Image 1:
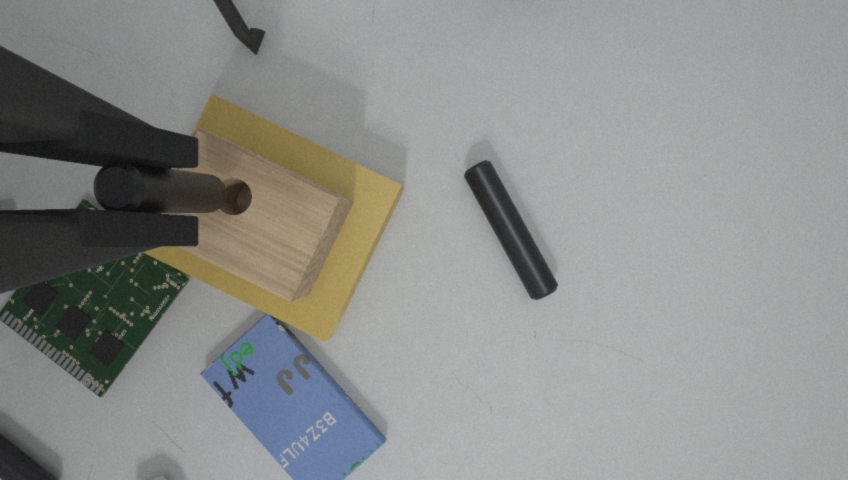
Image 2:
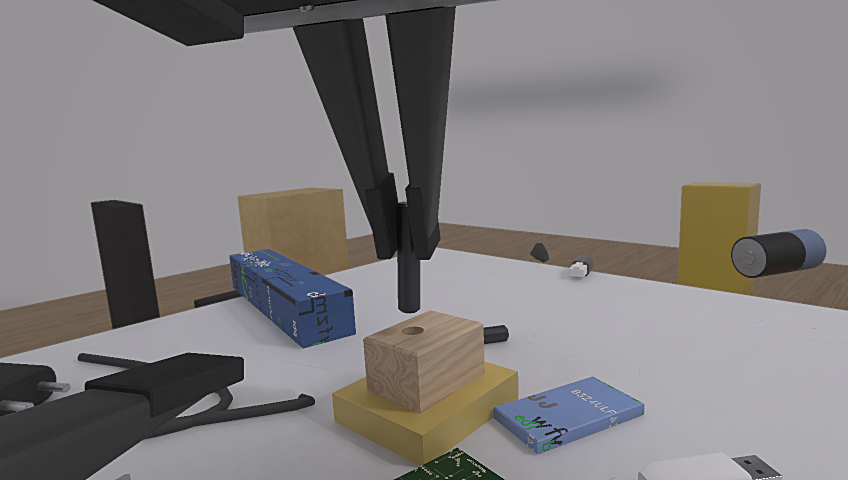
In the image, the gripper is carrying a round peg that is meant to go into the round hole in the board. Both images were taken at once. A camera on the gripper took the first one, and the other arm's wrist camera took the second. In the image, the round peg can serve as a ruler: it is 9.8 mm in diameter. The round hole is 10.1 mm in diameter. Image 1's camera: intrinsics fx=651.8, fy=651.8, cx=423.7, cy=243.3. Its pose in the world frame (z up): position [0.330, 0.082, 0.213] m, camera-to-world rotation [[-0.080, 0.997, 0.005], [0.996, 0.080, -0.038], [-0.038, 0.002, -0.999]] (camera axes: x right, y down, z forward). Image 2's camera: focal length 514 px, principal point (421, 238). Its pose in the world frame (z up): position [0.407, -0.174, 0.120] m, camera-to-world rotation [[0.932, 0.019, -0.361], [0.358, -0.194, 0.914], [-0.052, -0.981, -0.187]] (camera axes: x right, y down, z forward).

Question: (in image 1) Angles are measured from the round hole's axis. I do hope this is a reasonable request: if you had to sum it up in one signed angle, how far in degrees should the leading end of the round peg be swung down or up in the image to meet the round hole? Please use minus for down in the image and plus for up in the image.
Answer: -2.9°
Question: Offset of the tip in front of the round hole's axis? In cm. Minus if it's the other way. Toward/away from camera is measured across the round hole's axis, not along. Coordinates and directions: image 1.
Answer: -0.3
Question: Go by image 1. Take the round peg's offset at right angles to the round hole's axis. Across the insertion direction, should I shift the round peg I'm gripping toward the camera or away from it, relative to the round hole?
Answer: I should shift it toward the camera.
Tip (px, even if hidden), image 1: (209, 193)
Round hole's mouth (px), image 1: (233, 196)
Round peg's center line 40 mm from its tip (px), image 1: (133, 188)
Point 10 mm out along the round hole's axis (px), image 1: (220, 193)
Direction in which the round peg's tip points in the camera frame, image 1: [0.04, -0.05, 1.00]
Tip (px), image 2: (409, 310)
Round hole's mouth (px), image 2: (412, 330)
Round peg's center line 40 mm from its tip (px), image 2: (408, 218)
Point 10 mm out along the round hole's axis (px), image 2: (411, 308)
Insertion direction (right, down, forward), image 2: [0.05, 0.98, 0.19]
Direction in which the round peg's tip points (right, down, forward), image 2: [0.00, 0.98, 0.20]
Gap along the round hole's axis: 1.0 cm
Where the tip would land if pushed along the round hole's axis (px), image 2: (410, 333)
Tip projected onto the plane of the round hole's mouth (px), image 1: (223, 196)
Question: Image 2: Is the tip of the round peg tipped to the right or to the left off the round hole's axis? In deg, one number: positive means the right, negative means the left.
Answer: -2.7
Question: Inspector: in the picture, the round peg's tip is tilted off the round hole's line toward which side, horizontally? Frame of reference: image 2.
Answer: Left
